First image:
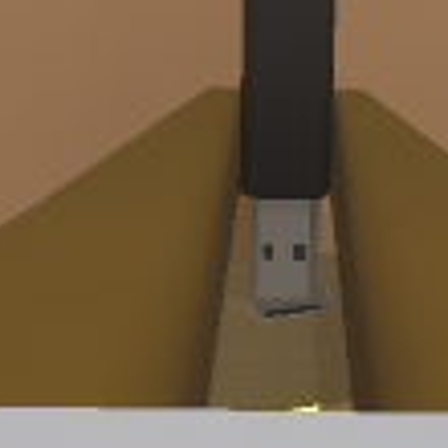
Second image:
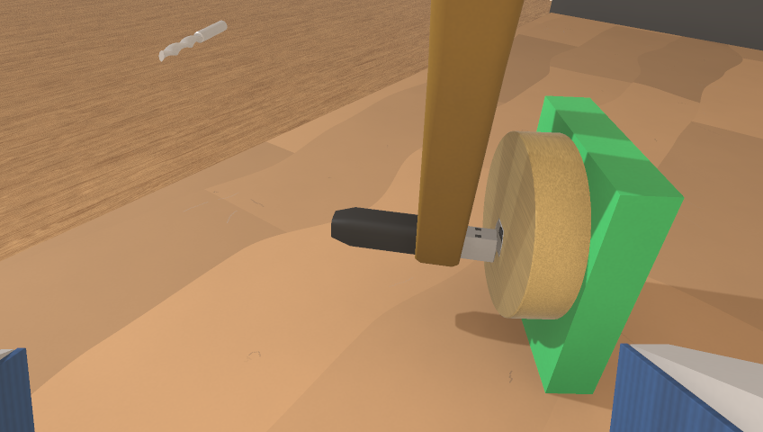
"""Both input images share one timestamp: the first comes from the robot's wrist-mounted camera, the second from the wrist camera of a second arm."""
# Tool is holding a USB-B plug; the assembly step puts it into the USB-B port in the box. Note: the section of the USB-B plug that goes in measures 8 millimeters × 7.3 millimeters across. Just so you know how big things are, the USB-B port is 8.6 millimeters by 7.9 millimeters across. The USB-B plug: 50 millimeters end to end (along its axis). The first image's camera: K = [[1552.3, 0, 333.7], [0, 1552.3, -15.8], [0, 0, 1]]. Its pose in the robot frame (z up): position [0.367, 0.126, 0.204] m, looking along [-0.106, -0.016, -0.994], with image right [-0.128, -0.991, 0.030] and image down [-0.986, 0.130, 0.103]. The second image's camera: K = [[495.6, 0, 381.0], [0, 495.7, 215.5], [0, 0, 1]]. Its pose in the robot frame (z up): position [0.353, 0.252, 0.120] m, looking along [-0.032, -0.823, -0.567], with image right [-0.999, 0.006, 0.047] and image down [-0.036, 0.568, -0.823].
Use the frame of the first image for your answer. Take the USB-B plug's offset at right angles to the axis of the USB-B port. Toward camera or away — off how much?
2.7 mm away from the camera.

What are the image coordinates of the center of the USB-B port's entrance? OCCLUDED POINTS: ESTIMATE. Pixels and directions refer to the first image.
(291, 303)

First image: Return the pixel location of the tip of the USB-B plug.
(282, 291)

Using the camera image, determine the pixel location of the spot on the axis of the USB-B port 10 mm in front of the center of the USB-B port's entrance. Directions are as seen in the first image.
(279, 218)

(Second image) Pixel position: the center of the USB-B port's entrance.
(498, 236)

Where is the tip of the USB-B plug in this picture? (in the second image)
(495, 244)

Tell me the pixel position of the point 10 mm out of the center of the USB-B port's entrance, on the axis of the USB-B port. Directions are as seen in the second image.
(465, 234)

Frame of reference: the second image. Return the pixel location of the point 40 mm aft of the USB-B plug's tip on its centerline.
(364, 227)

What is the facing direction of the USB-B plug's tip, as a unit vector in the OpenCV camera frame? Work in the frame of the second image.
[0.99, 0.12, -0.09]

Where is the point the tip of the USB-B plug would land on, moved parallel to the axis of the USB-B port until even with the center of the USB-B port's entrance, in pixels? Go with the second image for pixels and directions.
(497, 244)

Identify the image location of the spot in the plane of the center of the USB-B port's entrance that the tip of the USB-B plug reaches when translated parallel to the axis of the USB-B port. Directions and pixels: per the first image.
(283, 297)

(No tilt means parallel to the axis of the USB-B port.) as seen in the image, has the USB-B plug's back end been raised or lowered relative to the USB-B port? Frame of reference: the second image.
it's been raised.
